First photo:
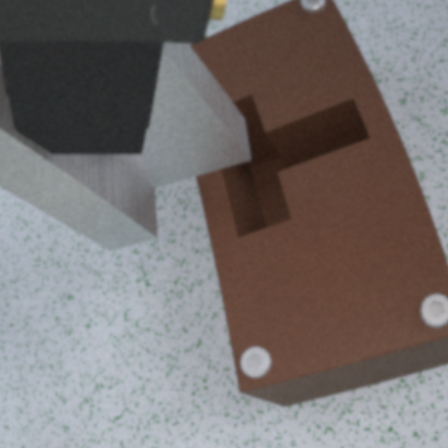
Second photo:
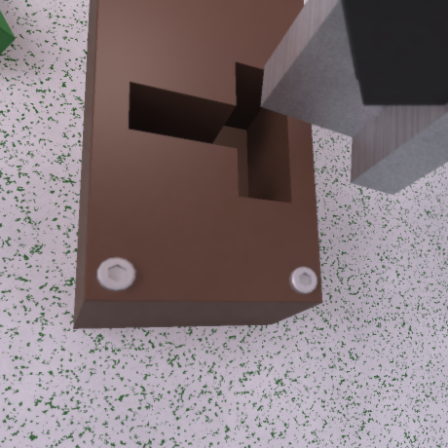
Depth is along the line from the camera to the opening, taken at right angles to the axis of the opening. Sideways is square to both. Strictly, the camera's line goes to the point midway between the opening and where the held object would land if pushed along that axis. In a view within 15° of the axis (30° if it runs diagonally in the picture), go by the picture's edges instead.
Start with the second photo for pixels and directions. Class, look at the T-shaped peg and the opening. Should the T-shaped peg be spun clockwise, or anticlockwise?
anticlockwise
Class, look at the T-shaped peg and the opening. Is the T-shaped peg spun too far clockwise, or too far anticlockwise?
clockwise
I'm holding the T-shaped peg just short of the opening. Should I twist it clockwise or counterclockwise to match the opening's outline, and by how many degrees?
Counterclockwise, 6 degrees.
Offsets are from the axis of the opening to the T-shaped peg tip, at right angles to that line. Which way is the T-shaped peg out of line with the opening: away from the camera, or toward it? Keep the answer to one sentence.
It is out of line away from the camera.
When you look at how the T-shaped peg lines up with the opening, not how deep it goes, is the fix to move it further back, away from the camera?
No
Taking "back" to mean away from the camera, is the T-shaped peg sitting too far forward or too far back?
too far back
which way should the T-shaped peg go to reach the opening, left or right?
left
